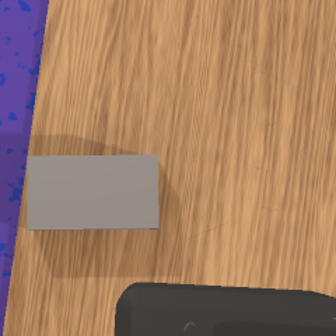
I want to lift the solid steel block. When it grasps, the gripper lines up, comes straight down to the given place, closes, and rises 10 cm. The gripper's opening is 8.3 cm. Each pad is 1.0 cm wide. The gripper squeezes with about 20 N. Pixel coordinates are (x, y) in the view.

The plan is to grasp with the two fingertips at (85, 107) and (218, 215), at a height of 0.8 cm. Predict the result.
It slips out as the fingers close.
